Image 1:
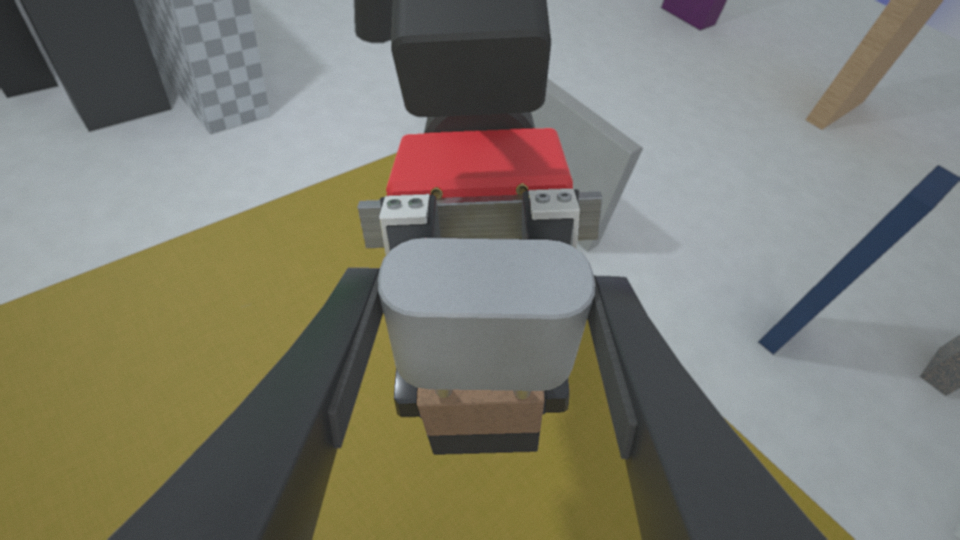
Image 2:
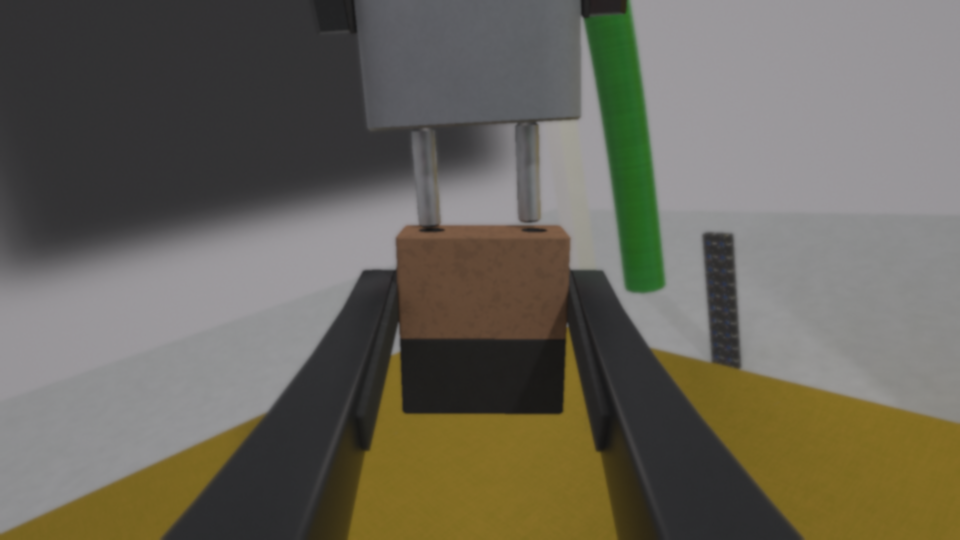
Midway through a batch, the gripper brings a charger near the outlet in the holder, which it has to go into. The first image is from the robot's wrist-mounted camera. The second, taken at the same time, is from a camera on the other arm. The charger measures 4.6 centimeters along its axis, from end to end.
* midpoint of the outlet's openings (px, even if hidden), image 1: (480, 381)
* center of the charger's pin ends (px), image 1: (482, 391)
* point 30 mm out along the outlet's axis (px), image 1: (474, 314)
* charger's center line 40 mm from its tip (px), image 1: (486, 294)
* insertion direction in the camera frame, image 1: [0.04, 0.62, 0.79]
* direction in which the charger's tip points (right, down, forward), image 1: [-0.01, 0.63, 0.78]
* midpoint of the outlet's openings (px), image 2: (483, 230)
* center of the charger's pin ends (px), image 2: (479, 223)
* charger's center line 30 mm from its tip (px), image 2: (470, 55)
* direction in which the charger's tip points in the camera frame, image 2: [0.05, 0.96, 0.26]
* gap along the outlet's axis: 1 mm
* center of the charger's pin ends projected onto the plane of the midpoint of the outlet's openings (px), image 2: (479, 227)
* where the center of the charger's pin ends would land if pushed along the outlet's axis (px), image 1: (482, 392)
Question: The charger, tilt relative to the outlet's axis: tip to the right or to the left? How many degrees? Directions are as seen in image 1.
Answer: left, 3°
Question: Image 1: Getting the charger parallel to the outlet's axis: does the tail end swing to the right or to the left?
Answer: left
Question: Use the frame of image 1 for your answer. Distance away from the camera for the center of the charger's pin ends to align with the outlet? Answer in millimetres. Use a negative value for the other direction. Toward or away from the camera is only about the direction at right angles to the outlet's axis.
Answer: 3
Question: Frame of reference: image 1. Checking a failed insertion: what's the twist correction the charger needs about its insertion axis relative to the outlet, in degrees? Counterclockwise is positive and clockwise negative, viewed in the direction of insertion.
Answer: 2°
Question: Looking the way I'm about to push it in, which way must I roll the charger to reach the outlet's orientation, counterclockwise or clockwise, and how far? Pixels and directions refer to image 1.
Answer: Counterclockwise, 2°.
